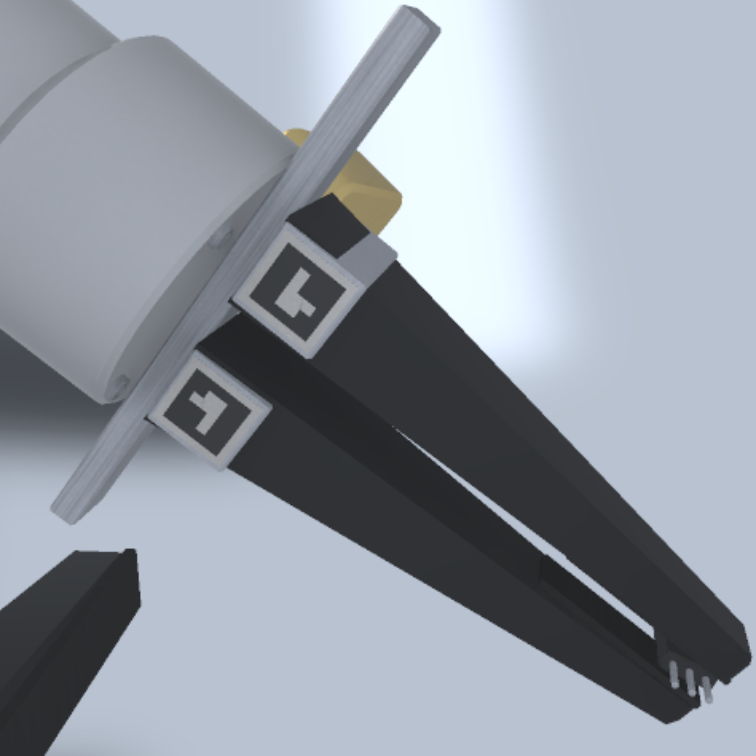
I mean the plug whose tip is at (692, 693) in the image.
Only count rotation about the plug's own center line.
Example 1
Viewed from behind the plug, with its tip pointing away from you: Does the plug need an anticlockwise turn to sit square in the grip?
yes

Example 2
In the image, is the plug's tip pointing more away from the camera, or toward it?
toward
